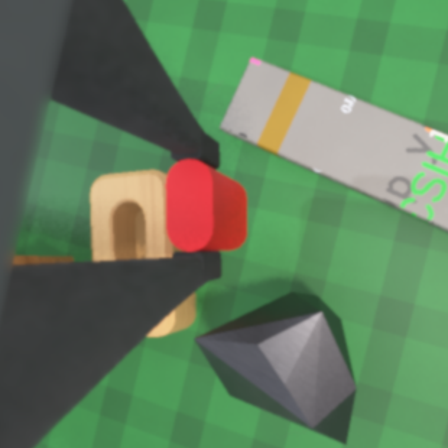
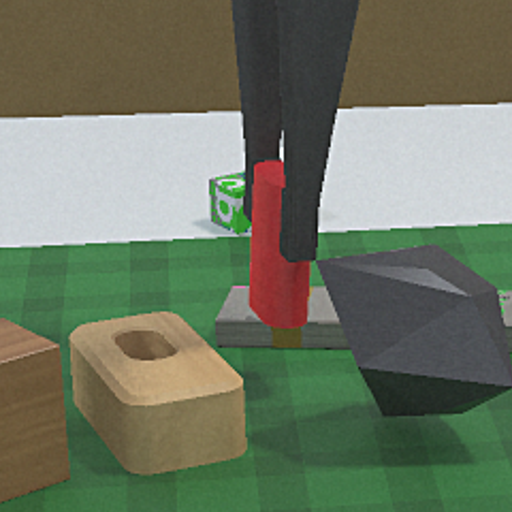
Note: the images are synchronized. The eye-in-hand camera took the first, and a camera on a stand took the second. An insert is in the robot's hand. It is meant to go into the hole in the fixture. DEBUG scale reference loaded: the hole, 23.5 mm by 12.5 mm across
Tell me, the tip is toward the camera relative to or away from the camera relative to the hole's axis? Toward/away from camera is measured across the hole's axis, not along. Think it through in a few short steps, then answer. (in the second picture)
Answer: The second picture: tip at (277, 312), hole at (145, 342)
The first picture: tip at (229, 215), hole at (127, 234)
Let g be the gap along the axis, d the offset away from the second picture's camera, and s the offset to the right in the second picture
s ≈ 34.6 mm
In the second picture it looks 5.8 mm out along the axis: 0.93 g + 0.36 d - 0.01 s = 5.8
In the first picture it looks -9.8 mm across the axis (down is positive): -0.99 d + 0.15 s = -9.8
Solving: g = 0.7 mm, d = 15.1 mm
Answer: Away
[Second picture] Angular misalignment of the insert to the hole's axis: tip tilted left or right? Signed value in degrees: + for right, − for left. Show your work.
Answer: Tip at (277, 312)
30 mm back along its center line: (282, 205)
If it were straight, that would be at (273, 204)
The difference has a component of 9.1 px right
At about 3.86 px/mm, that's 9.1 / 3.86 = 2.4 mm
Its rear end leans asin(2.4 / 30) = 5° that way, so its tip points left
Answer: -5
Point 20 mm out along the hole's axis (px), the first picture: (93, 230)
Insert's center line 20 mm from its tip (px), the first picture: (211, 210)
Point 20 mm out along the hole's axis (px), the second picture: (140, 269)
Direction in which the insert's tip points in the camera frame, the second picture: [-0.08, 0.93, 0.35]
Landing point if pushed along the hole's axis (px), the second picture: (277, 315)
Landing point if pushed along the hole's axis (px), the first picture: (229, 215)
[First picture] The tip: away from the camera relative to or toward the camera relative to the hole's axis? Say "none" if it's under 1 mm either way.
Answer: Toward
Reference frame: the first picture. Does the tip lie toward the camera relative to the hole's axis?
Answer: Yes
